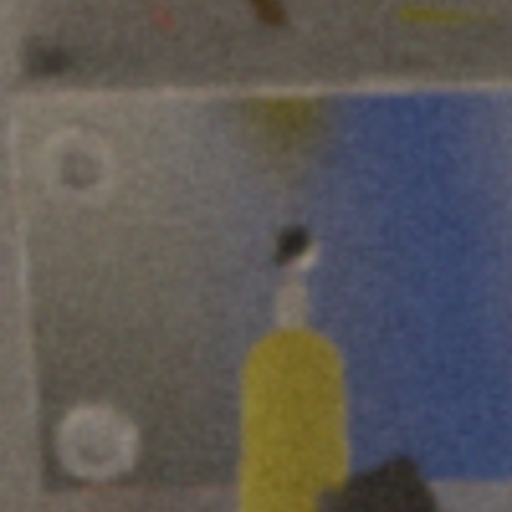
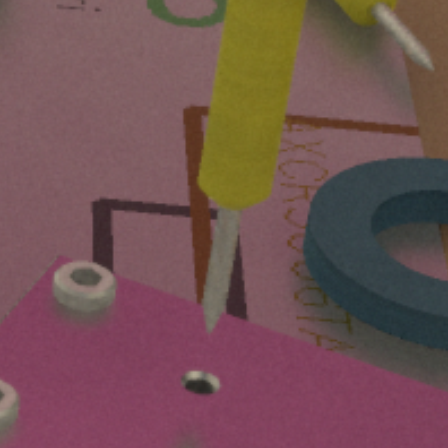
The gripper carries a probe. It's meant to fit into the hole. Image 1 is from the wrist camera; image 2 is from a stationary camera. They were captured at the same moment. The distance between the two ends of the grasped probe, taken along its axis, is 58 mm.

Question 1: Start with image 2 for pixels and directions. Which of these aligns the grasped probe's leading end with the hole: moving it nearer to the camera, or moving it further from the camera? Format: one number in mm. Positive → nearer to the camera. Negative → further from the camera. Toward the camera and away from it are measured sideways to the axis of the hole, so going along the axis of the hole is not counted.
0
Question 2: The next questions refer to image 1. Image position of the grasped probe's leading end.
x=292, y=275
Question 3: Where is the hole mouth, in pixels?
x=293, y=247
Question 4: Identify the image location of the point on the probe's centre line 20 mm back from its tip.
x=293, y=383
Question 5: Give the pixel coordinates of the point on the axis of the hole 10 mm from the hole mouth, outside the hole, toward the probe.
x=294, y=296
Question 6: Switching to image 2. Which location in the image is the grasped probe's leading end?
x=209, y=332
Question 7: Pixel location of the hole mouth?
x=200, y=382
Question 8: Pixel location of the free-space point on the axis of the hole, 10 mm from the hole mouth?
x=214, y=304
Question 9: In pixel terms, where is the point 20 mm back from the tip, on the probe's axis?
x=237, y=168
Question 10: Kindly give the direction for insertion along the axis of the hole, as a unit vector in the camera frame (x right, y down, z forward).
[-0.06, 0.84, 0.53]
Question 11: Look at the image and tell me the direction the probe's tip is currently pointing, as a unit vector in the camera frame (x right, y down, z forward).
[-0.06, 0.84, 0.53]
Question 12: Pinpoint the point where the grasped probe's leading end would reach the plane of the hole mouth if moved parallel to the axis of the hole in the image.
x=200, y=381
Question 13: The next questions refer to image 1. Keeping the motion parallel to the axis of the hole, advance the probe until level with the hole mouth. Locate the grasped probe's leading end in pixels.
x=292, y=244
